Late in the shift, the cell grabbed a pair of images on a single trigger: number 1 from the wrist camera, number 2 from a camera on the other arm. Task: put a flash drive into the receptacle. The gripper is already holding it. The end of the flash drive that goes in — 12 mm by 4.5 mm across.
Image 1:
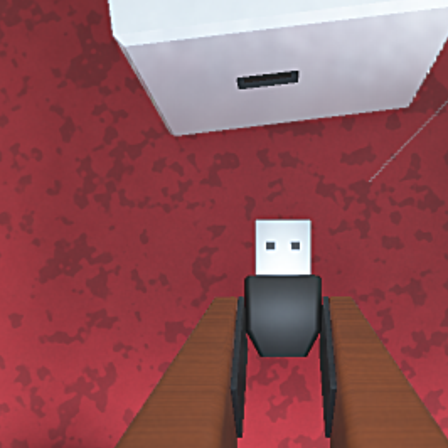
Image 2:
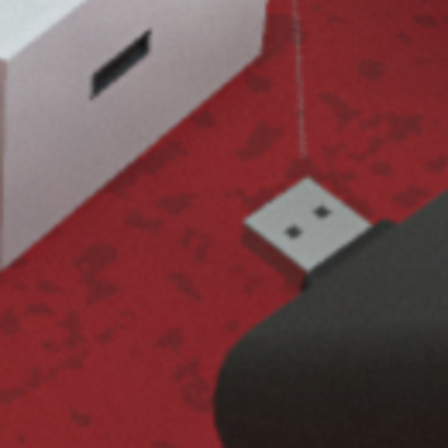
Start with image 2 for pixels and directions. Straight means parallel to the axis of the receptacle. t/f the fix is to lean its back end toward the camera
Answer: false
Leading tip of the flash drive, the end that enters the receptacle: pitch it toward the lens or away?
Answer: Toward the lens
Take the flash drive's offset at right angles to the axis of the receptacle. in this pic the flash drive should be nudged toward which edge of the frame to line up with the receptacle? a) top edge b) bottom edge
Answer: a
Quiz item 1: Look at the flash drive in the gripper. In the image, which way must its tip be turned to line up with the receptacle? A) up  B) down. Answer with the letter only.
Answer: B
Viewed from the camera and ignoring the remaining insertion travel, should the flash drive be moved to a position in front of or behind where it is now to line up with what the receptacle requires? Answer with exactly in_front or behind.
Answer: in_front
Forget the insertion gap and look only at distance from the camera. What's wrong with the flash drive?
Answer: Too far from the camera.
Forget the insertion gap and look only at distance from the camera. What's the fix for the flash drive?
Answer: Move it toward the camera.
